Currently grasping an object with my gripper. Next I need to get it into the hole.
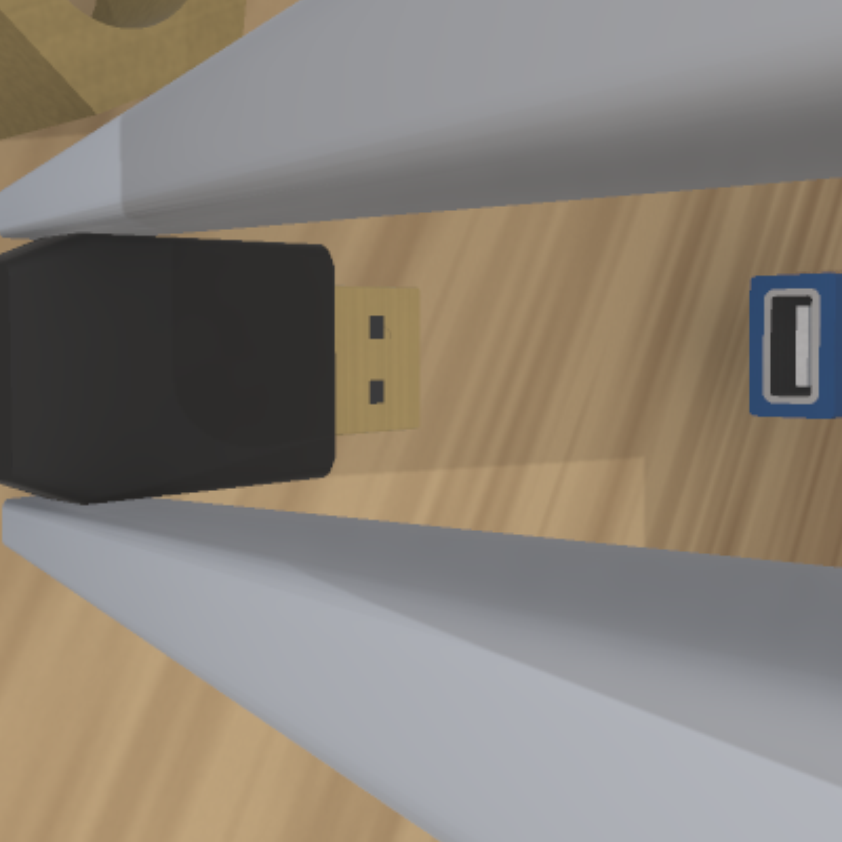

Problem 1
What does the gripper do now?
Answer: It's lined up and straight, so slide it straight in.

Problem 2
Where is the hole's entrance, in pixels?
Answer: (791, 346)

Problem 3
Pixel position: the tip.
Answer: (400, 358)

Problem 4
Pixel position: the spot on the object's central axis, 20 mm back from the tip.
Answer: (228, 363)

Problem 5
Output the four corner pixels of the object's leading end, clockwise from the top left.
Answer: (380, 289), (421, 287), (422, 428), (380, 426)

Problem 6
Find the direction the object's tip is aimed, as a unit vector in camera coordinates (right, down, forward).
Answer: [0.81, -0.03, 0.59]

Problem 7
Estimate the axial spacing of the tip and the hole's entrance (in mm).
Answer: 71.8

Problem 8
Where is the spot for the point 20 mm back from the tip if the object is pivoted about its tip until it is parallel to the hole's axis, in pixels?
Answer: (228, 363)

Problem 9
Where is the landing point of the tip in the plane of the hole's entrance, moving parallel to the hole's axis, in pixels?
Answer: (790, 346)

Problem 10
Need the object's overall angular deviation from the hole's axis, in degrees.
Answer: 0
